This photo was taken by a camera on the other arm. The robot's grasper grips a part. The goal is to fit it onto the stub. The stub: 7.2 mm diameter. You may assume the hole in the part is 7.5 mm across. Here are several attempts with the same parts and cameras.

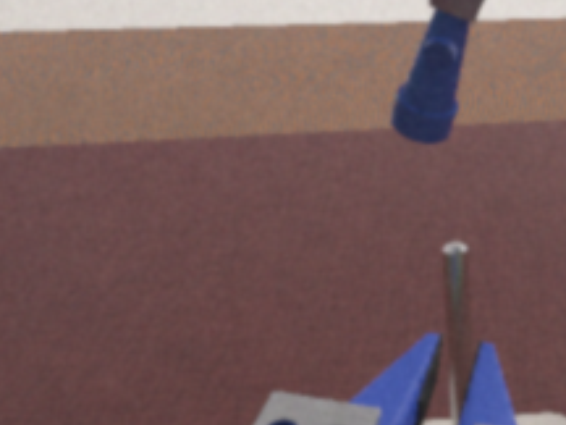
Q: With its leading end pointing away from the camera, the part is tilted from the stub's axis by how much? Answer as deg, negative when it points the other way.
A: 31
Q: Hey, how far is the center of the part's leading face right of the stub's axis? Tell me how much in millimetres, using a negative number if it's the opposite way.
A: -7
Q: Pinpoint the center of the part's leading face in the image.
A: (420, 126)

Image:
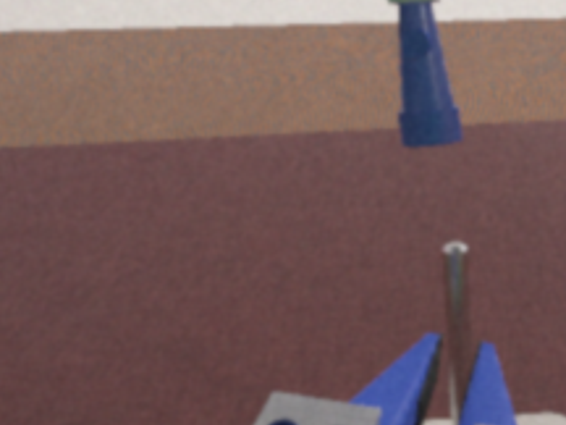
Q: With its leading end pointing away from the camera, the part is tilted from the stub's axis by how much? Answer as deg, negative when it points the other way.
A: 1
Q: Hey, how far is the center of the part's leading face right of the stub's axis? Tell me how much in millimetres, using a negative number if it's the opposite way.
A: -4
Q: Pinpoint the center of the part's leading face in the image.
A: (432, 142)

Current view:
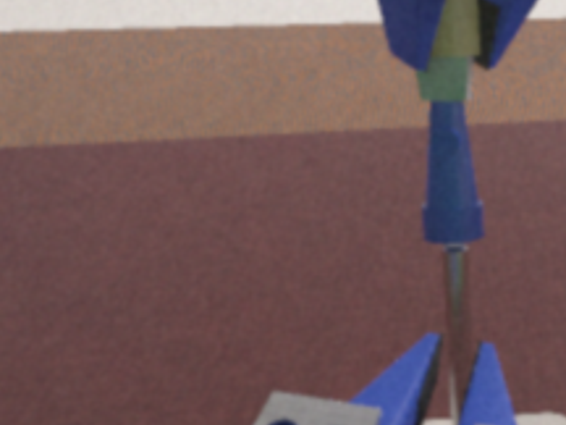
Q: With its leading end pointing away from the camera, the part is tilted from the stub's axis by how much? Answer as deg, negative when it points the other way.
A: 0
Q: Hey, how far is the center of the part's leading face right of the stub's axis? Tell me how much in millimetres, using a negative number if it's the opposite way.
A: 0
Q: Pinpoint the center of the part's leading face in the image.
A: (454, 237)

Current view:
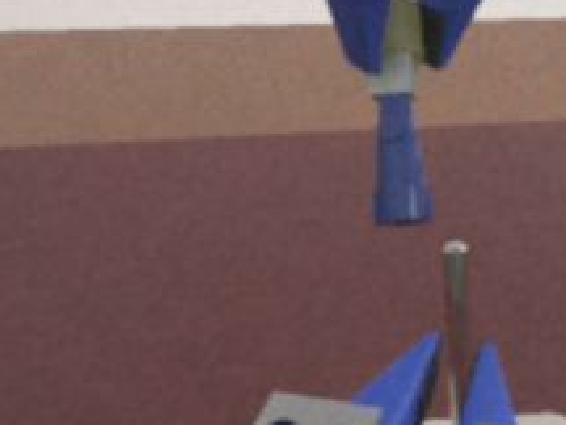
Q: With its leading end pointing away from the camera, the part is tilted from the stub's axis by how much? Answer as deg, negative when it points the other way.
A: -19
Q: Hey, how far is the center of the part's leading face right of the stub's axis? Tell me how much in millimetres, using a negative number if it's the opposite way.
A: -14
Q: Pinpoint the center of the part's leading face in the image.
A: (404, 223)

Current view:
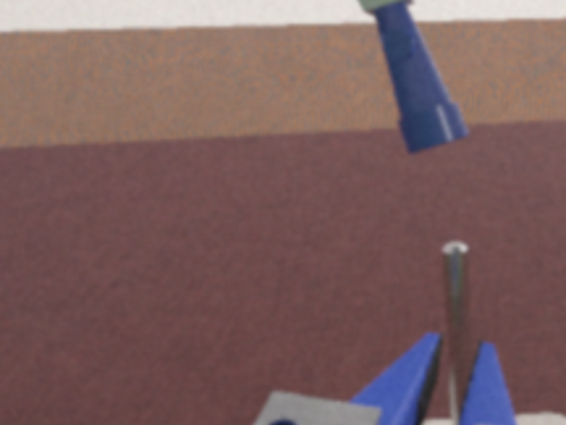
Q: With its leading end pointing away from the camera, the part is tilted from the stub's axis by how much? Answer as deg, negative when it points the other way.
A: -7
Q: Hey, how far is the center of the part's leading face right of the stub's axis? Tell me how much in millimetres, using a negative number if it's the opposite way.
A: -3
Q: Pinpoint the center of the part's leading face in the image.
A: (439, 145)

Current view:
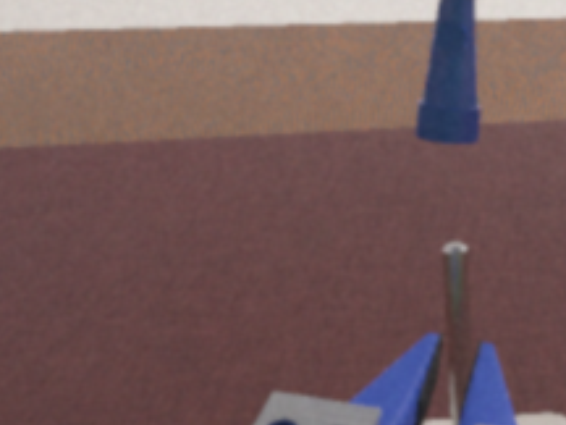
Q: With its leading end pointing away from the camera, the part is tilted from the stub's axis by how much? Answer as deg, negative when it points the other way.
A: 4
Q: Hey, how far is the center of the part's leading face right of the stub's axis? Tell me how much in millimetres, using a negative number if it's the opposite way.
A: 0
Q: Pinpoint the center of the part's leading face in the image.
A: (447, 138)

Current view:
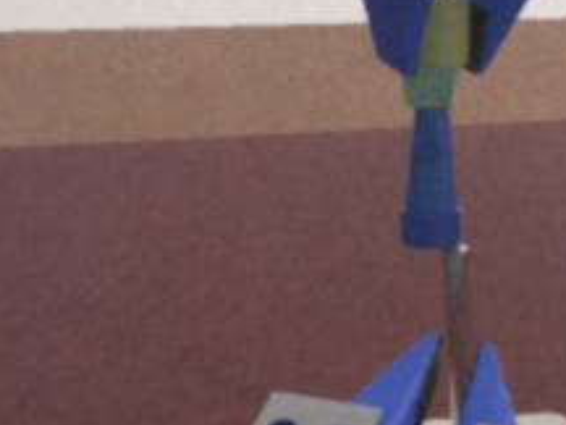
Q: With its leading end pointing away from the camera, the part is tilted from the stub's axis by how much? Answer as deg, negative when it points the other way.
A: 2
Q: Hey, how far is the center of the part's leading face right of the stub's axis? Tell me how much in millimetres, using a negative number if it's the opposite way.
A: -6
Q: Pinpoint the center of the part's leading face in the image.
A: (430, 241)

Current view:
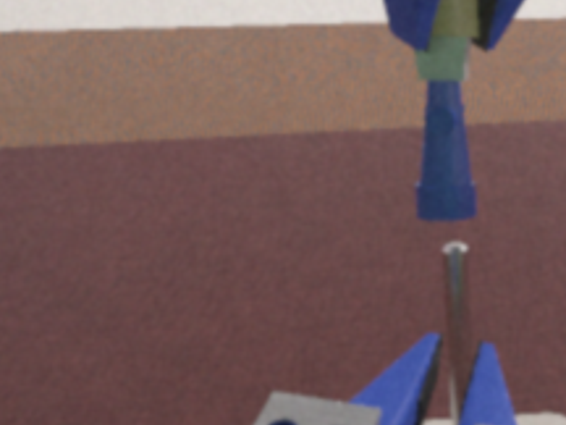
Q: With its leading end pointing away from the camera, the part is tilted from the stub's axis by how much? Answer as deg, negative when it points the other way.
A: -1
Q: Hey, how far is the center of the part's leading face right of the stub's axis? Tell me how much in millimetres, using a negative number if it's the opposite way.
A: -2
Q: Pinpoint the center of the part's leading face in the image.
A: (446, 216)
